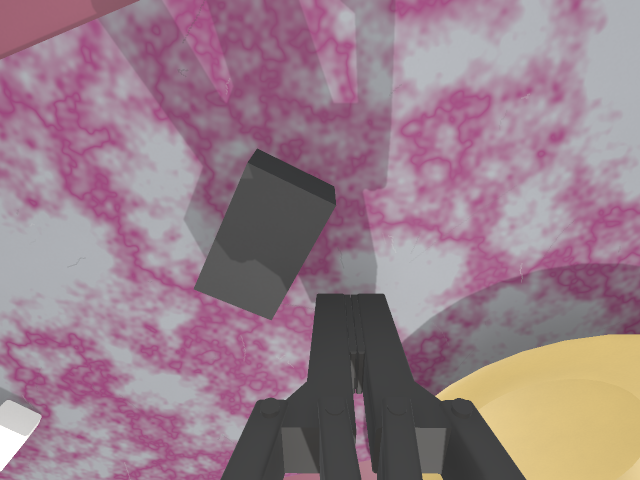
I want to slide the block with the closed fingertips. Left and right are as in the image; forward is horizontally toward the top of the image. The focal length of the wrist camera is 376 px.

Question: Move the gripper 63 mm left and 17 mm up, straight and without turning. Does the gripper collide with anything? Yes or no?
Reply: Yes

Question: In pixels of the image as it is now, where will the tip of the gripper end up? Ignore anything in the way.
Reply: [158, 345]

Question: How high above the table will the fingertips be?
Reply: 25 mm

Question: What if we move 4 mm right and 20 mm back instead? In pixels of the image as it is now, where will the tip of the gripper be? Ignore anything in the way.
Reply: [358, 355]
